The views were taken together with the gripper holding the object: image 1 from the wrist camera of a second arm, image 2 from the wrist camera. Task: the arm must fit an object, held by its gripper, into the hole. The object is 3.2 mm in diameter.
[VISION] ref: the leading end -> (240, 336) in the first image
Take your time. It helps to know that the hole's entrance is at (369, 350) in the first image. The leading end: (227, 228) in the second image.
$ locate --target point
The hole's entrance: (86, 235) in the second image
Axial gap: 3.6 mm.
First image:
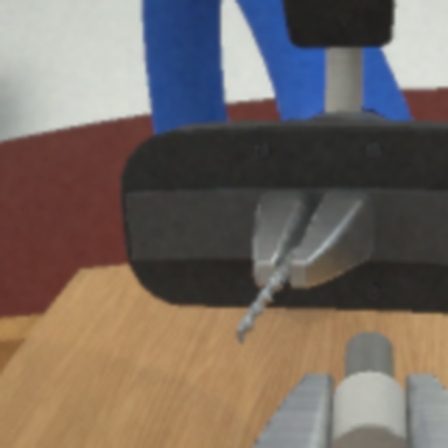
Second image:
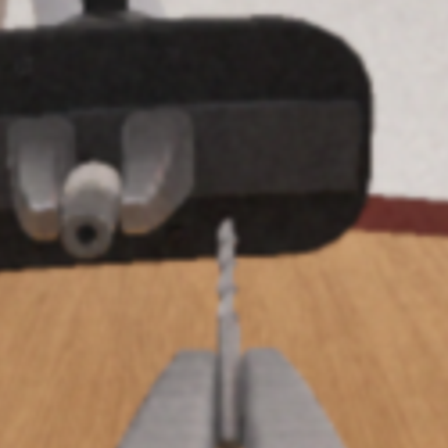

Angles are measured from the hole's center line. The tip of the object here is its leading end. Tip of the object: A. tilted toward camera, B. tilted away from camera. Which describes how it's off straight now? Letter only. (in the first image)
A

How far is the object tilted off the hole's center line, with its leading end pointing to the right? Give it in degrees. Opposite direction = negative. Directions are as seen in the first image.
-6

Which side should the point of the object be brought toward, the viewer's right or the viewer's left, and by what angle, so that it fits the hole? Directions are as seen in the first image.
The viewer's right, 6°

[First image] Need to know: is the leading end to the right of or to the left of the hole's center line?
left

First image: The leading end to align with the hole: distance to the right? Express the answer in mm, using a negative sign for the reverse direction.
23.5
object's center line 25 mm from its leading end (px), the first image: (269, 292)
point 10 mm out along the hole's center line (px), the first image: (369, 323)
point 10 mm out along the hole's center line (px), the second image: (82, 254)
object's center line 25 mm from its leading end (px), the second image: (228, 305)
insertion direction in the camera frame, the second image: [-0.09, -0.50, 0.86]
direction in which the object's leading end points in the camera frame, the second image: [0.00, -0.62, 0.78]
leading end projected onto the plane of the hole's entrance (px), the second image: (225, 222)
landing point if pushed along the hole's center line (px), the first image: (237, 346)

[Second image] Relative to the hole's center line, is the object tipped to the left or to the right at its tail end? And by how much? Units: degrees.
5° left

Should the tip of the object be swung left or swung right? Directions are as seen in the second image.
It should be swung left.

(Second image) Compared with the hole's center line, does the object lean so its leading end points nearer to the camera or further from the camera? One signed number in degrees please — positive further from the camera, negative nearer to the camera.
-8

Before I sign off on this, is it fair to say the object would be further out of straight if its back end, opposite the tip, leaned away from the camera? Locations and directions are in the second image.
Yes
